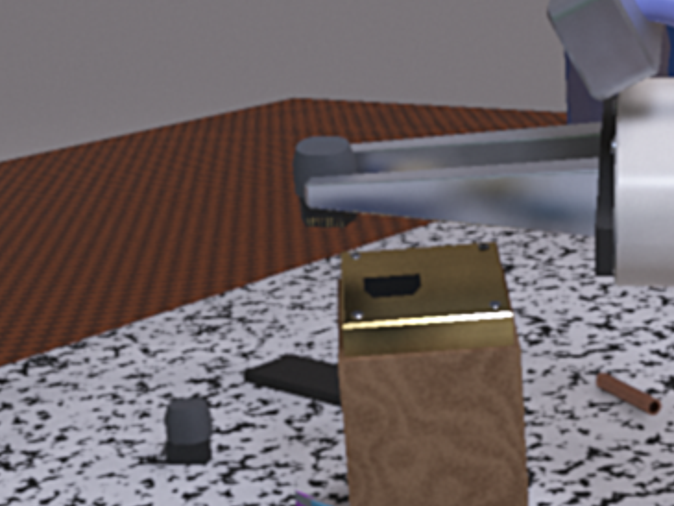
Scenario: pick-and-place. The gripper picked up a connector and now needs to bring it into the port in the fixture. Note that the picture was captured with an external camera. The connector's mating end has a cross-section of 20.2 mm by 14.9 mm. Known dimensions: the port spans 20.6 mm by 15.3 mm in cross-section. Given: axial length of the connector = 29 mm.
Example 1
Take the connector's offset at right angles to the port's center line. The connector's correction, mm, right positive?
20.8 mm

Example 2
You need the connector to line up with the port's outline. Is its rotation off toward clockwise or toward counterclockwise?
It's off toward clockwise.

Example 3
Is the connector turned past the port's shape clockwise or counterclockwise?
clockwise

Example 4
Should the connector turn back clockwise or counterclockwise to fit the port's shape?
counterclockwise

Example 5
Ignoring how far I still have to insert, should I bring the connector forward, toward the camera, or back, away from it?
I should bring it forward.

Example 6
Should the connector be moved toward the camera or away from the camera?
toward the camera

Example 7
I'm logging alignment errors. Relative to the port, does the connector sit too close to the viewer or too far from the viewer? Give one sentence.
It sits too far from the viewer.
